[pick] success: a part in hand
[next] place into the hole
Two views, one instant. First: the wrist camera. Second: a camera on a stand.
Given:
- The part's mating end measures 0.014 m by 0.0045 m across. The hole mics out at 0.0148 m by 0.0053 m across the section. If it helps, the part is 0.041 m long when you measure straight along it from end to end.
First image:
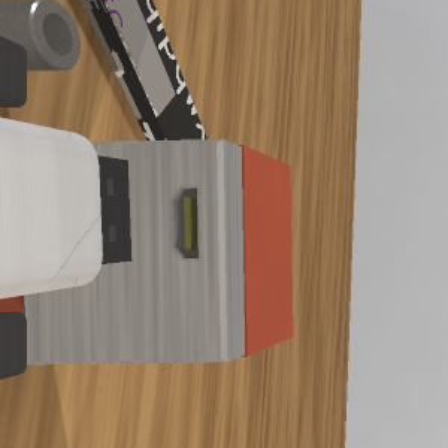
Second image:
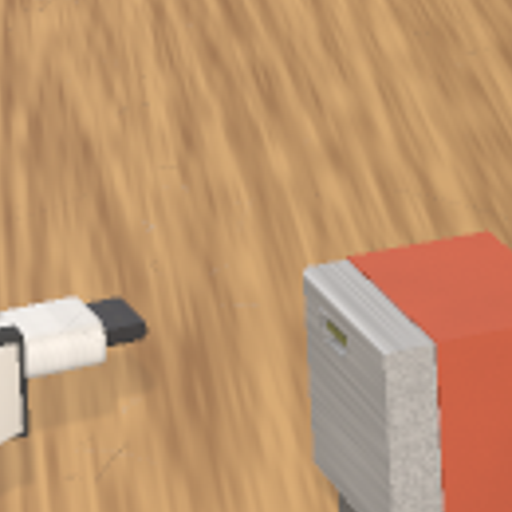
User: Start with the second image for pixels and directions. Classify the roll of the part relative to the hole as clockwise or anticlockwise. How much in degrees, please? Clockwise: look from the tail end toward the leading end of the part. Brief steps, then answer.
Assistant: Across its leading end, its midline runs from (134, 308) to (135, 330)
Matched to the hole, that would run from (133, 308) to (135, 330)
So it's rolled about 1° clockwise
Answer: Clockwise, 1°

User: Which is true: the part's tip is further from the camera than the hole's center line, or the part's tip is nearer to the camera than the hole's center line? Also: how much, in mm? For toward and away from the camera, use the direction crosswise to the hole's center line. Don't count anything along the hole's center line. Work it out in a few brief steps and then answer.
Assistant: The second image: leading end at (134, 319), hole at (333, 335)
The first image: leading end at (115, 210), hole at (185, 223)
Let g be the gap along the axis, d the offset away from the second image's camera, and s the offset downward in the second image
s ≈ -10.2 mm
In the second image it looks 37.1 mm out along the axis: 0.95 g + 0.3 d = 37.1
In the first image it looks -0.7 mm across the axis (down is positive): -0.86 d + 0.51 s = -0.7
Solving: g = 40.7 mm, d = -5.2 mm
Answer: Nearer, 5.2 mm

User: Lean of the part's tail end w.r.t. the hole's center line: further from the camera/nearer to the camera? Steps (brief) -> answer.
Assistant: If it were straight, the part would be seen about 76° from end-on
It's seen about 73° from end-on
Its tail end leans 76 - 73 = 3° nearer to the camera, so its leading end points further from the camera
Answer: Nearer

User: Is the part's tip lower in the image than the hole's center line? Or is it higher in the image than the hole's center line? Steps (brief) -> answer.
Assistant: Leading end at (134, 319), hole at (333, 335)
Gap along the axis ≈ 40.6 mm
Pushed straight in, it lands at (331, 283)
Its miss has a component of 52.3 px toward the top of the picture
Scale that way ≈ 5.12 px/mm
Offset = 52.3 / 5.12 = 10.2 mm
Answer: Higher

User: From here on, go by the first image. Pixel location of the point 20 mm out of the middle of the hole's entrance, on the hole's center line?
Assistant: (126, 217)

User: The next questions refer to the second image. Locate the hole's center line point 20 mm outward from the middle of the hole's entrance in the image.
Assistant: (238, 354)

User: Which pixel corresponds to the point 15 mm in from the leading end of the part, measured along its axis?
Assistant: (61, 335)

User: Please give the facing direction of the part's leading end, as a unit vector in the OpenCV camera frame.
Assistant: [0.93, -0.15, 0.34]

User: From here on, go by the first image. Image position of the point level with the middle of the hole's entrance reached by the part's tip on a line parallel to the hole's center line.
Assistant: (239, 225)
